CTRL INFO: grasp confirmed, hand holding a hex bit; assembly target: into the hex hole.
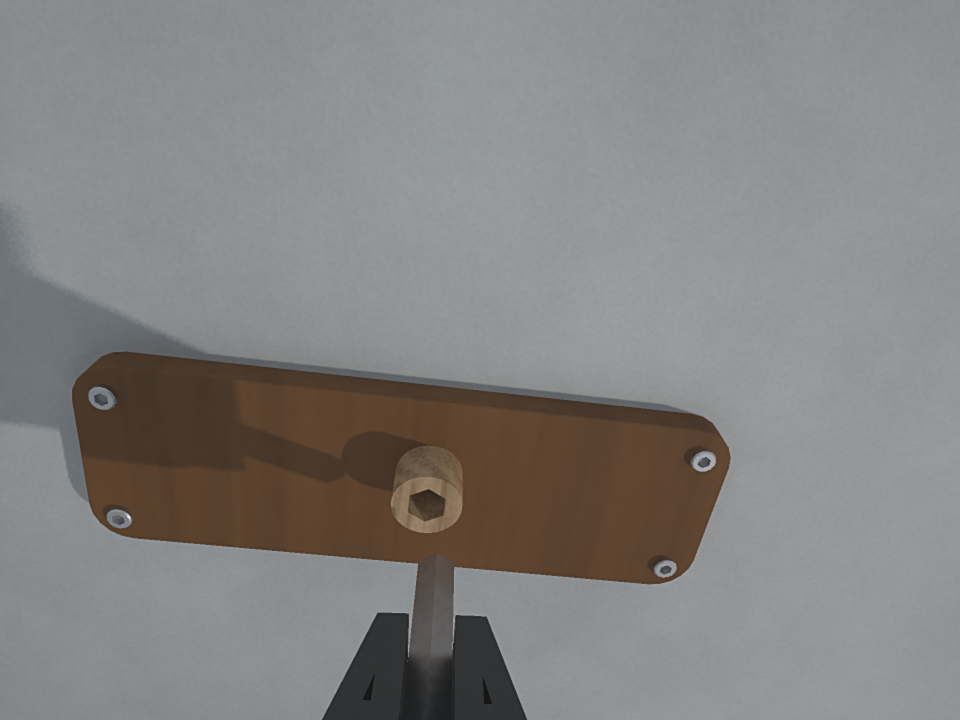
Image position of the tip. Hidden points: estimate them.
(436, 568)
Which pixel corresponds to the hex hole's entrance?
(426, 505)
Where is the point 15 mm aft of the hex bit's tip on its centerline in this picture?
(431, 638)
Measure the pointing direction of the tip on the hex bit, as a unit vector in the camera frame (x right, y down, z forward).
[-0.02, -0.33, 0.94]
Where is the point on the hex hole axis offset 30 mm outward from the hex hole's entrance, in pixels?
(414, 665)
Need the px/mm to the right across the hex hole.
6.2
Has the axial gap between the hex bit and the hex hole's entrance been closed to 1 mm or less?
No
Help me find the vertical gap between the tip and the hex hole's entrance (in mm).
9
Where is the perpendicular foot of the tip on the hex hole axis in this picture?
(423, 543)
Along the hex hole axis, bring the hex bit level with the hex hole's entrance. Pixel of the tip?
(438, 529)
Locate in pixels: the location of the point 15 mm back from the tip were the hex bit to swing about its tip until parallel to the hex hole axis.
(431, 650)
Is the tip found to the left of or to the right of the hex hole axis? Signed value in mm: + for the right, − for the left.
+2
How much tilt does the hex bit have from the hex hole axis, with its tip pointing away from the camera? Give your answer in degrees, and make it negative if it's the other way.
+8
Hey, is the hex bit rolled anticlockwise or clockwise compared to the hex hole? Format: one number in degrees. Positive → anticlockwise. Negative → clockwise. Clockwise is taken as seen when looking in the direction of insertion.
+4
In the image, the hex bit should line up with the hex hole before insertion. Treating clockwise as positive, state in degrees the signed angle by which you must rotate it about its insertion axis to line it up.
+4°
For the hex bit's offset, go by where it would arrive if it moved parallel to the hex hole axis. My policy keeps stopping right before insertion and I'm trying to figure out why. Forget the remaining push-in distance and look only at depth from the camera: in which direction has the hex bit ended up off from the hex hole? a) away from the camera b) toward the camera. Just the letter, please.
a
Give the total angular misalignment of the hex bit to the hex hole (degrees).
8
